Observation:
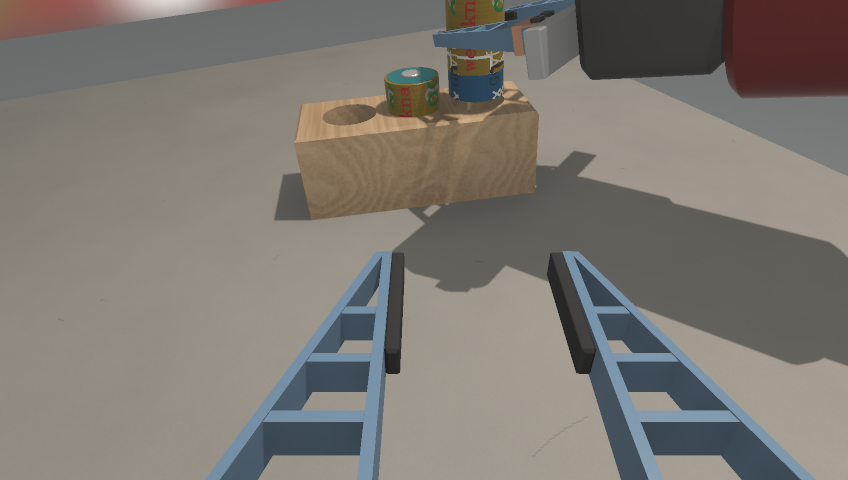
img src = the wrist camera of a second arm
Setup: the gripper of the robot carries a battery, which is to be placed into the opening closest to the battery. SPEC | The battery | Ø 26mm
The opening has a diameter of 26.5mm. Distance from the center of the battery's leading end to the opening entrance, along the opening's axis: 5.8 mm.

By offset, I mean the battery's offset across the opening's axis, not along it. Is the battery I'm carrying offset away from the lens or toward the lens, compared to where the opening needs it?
It's offset toward the lens.

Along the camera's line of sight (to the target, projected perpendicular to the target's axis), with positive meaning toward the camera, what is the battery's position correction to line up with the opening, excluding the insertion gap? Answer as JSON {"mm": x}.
{"mm": -6}

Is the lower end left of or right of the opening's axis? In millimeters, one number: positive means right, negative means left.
-1
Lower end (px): [476, 92]
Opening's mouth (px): [477, 99]
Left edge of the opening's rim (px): [450, 100]
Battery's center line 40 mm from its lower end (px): [474, 3]
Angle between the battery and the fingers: 79°
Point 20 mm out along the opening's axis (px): [476, 58]
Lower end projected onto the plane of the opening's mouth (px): [476, 104]
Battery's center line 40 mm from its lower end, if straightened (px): [474, 3]
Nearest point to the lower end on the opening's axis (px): [477, 88]
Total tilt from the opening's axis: 0°
